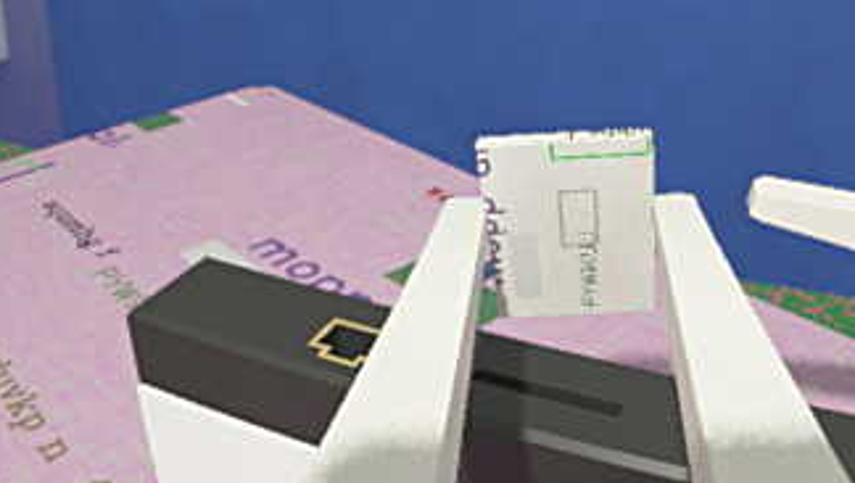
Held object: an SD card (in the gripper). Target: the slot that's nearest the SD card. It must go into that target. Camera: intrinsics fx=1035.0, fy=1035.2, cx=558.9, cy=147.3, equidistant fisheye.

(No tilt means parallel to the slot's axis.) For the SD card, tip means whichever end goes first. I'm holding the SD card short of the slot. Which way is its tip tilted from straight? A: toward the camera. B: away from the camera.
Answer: B
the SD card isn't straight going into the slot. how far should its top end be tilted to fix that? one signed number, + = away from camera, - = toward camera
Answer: +10°
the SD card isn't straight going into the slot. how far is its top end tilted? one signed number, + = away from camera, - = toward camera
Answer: -10°
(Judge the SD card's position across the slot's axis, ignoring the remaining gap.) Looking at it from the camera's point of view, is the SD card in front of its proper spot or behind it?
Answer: behind
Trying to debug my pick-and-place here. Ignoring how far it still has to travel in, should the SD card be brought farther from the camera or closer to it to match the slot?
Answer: Closer
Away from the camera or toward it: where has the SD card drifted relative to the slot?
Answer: Away from it
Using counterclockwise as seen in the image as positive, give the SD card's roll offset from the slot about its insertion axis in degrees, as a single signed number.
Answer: 21
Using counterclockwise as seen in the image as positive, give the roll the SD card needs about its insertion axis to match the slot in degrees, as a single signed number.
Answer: -21
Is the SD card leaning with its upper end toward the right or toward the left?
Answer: Its upper end is leaning toward the left.
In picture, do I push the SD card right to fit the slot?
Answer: No
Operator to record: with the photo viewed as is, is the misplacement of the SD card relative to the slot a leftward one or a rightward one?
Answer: Rightward
